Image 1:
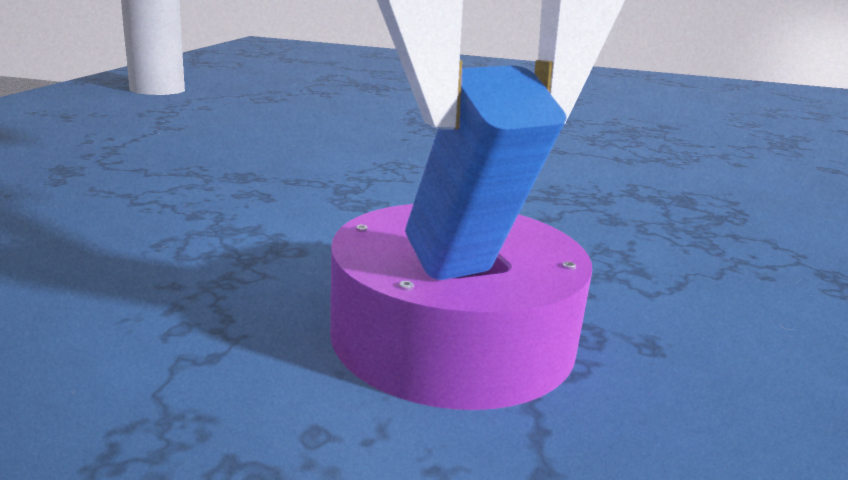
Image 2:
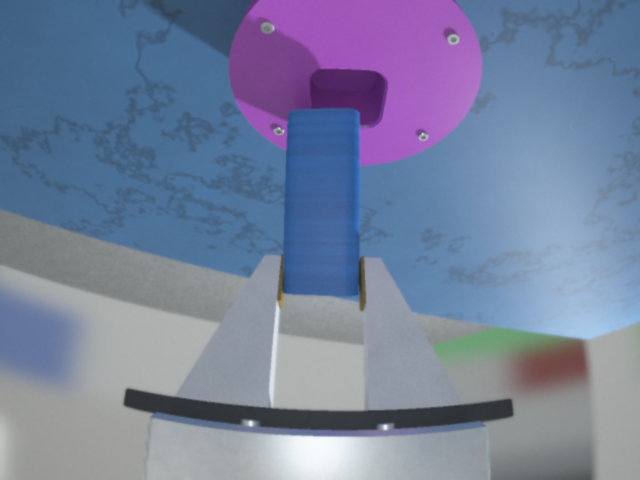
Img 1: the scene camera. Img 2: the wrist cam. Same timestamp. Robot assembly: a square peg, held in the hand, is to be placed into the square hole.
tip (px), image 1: x=449, y=245
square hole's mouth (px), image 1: x=461, y=257
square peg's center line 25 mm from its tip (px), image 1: x=471, y=192
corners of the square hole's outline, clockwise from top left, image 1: x=410, y=245, x=479, y=238, x=515, y=270, x=441, y=279
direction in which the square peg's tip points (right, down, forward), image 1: [-0.24, 0.65, 0.72]
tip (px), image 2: x=325, y=121
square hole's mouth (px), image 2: x=346, y=100
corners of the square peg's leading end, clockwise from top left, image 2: x=285, y=110, x=359, y=108, x=359, y=132, x=297, y=133
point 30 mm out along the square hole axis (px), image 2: x=348, y=160
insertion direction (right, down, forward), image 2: [0.03, -0.88, 0.47]
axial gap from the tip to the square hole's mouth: 7 mm
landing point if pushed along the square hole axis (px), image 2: x=325, y=109
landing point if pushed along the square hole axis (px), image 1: x=447, y=265

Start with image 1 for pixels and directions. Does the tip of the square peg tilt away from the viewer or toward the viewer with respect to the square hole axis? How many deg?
away, 24°

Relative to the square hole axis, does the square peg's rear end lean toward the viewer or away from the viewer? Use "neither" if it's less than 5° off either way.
toward

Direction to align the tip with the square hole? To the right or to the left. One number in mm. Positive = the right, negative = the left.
5

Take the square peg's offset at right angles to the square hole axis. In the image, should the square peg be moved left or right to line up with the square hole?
Right

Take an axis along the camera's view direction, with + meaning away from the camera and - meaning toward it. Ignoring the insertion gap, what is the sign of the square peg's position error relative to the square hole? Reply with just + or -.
-

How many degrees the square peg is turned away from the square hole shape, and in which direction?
6° counterclockwise

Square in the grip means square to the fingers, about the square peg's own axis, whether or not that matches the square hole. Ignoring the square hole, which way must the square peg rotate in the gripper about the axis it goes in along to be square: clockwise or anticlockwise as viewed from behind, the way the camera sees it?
clockwise

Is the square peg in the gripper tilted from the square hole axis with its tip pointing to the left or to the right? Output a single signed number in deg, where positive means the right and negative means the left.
-12

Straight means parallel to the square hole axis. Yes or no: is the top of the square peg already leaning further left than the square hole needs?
no
